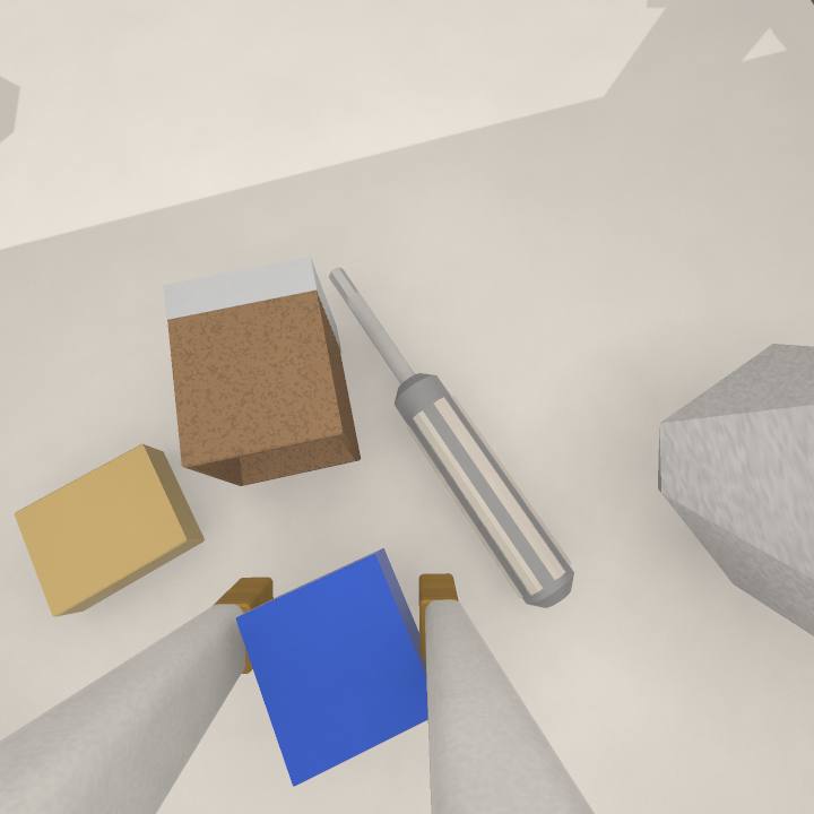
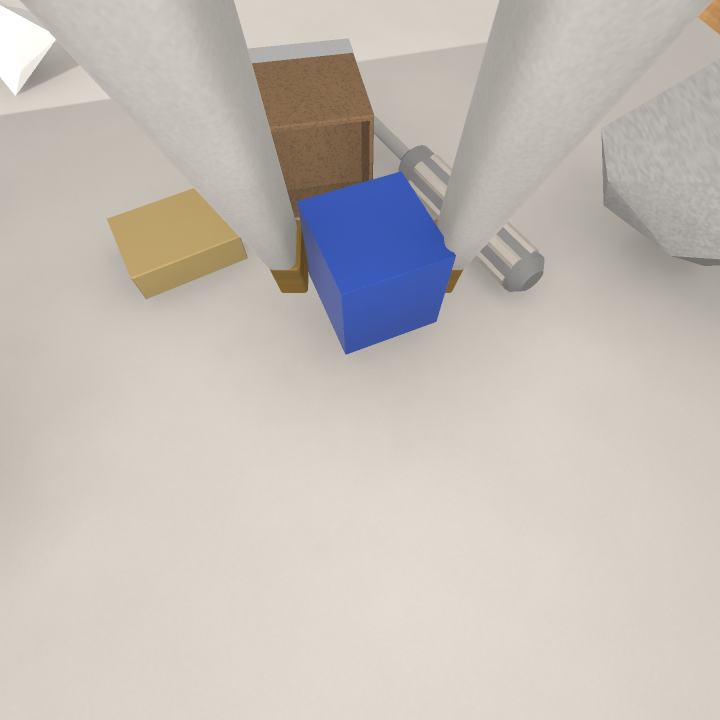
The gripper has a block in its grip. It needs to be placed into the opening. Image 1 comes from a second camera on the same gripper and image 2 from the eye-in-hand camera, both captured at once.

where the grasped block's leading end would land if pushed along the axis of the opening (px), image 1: (300, 457)

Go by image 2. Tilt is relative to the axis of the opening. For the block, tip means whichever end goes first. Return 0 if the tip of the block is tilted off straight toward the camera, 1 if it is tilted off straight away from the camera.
0

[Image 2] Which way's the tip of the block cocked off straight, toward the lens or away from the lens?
Toward

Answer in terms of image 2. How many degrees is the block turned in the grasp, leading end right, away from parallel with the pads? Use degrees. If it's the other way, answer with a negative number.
-22.9

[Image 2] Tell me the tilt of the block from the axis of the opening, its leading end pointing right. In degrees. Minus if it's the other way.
-11.3
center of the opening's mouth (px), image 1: (284, 463)
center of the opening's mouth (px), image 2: (321, 173)

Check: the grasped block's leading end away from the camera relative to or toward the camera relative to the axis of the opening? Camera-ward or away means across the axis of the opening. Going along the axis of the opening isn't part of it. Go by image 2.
toward

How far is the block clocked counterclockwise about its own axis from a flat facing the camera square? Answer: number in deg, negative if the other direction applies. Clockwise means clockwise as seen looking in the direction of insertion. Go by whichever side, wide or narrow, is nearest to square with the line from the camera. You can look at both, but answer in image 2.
-19.0
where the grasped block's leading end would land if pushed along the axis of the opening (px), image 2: (335, 163)
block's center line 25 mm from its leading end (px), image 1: (365, 694)
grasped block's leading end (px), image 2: (351, 226)
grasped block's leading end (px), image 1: (320, 577)
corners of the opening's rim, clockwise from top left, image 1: (191, 467), (337, 436), (355, 460), (243, 485)
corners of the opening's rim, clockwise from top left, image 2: (263, 133), (369, 120), (368, 205), (281, 217)

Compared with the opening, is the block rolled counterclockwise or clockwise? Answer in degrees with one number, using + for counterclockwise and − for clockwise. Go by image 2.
0.0
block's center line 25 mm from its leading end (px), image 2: (387, 295)
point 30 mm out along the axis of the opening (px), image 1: (304, 596)

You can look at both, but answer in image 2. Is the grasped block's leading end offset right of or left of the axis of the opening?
right

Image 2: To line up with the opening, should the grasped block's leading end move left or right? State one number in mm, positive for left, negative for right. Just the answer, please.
+5
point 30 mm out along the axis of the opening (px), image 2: (337, 244)

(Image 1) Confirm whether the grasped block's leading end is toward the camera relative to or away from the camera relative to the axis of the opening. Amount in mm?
toward, 4 mm

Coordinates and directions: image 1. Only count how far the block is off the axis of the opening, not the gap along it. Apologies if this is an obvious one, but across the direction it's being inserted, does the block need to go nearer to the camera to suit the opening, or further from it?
further
